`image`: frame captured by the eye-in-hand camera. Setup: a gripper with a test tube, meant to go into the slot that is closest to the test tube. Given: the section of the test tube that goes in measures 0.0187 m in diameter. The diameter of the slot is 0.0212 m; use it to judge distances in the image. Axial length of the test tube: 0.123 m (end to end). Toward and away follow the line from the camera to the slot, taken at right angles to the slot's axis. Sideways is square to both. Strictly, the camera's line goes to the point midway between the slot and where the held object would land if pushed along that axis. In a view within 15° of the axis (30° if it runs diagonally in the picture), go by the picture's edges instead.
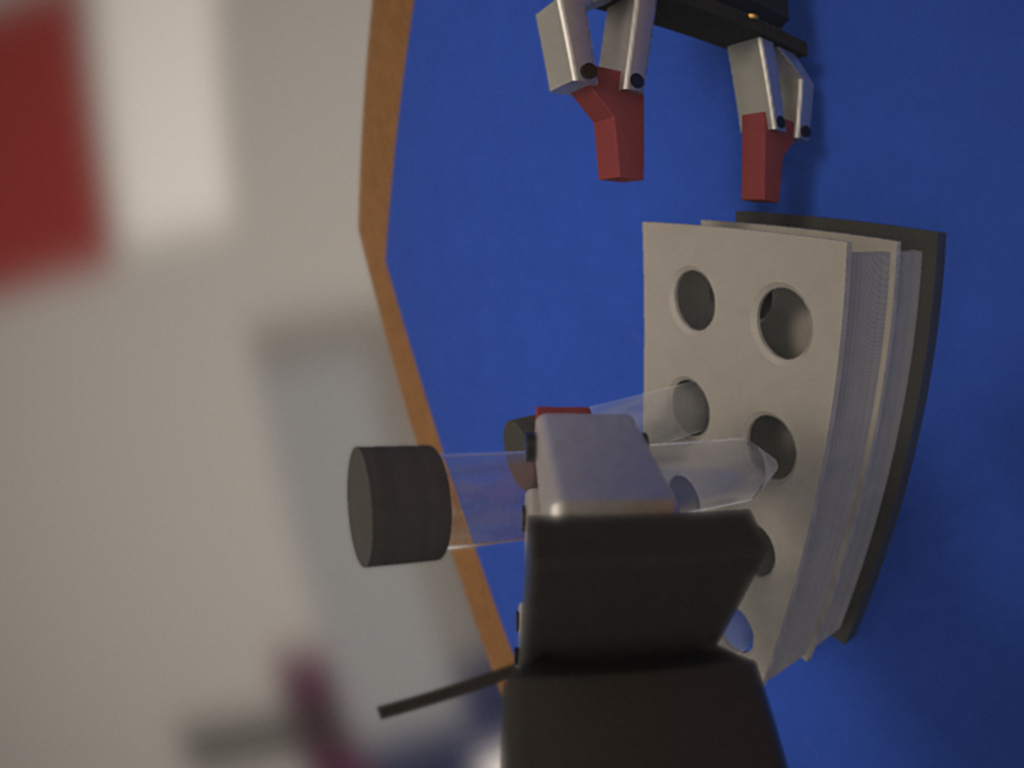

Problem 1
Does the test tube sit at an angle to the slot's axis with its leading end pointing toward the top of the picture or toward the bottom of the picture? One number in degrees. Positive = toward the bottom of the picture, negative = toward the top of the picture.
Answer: 9
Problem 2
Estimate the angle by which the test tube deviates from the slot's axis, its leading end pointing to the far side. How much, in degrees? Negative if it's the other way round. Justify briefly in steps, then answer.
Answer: If it were straight, the test tube would be seen about 45° from end-on
It's seen about 35° from end-on
Its back end leans 45 - 35 = 10° to the near side, so its leading end points to the far side
=> 10
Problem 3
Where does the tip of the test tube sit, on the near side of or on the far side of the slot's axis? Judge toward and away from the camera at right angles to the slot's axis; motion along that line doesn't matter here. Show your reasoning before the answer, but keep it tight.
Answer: Leading end at (771,465), slot at (767,449)
Gap along the axis ≈ 1.6 mm
Pushed straight in, it lands at (775,464)
Its miss has a component of 1.6 px to the near side
Scale that way ≈ 2.22 px/mm
Offset = 1.6 / 2.22 = 0.7 mm
=> near side
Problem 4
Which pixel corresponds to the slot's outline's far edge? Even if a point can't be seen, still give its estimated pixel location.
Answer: (747,458)
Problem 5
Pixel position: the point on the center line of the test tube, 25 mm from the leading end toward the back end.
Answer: (722,472)
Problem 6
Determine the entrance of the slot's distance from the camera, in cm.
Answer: 17.6 cm
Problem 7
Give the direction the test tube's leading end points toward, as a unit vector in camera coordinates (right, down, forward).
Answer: [0.89, 0.01, 0.46]
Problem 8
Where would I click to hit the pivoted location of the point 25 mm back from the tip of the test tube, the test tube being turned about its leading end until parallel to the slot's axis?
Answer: (714,489)
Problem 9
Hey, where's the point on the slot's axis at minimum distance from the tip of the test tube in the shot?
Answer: (764,450)
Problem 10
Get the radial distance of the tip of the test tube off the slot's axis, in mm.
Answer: 5.4
